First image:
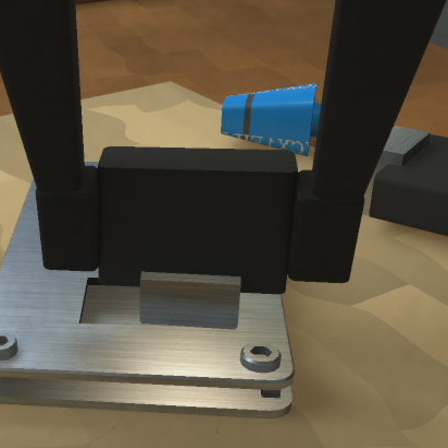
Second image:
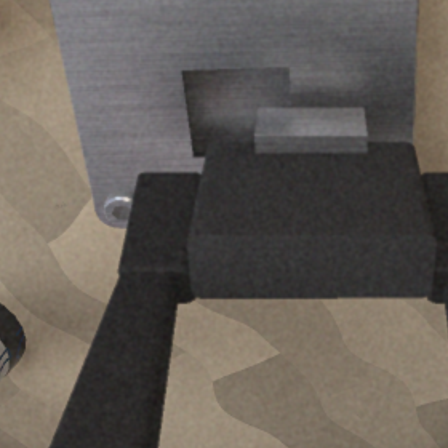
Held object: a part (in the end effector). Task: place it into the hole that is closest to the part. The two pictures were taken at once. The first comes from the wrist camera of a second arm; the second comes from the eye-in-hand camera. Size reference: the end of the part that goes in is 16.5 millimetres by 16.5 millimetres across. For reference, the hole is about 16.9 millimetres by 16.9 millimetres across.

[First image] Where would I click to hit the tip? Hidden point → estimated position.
(189, 304)
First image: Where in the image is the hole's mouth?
(127, 300)
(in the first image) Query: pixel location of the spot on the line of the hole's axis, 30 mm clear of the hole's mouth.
(128, 151)
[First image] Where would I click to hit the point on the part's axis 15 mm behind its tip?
(193, 228)
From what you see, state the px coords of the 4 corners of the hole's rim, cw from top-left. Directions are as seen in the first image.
(87, 277), (173, 279), (172, 326), (78, 323)
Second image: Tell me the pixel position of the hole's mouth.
(239, 113)
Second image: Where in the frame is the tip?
(310, 150)
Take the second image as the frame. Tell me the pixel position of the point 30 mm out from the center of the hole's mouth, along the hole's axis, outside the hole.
(220, 242)
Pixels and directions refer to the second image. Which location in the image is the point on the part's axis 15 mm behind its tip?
(311, 207)
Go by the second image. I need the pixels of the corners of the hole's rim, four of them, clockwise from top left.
(181, 70), (289, 66), (294, 154), (193, 157)
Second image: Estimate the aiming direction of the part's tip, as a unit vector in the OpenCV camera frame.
[-0.01, -0.45, 0.90]
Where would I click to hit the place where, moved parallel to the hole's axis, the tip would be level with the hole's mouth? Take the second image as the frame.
(310, 139)
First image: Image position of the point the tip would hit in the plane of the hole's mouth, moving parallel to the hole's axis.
(188, 318)
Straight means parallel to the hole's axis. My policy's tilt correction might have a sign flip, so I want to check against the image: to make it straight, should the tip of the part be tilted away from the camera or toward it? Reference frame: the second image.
The tip should be tilted toward the camera.
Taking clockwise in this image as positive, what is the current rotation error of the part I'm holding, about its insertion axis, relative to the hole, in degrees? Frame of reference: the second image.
+2.2°
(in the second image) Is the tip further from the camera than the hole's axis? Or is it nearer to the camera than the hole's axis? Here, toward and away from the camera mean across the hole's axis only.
further
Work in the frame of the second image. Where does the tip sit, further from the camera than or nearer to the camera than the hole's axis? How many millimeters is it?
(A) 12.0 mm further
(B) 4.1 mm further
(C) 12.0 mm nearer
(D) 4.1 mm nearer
B
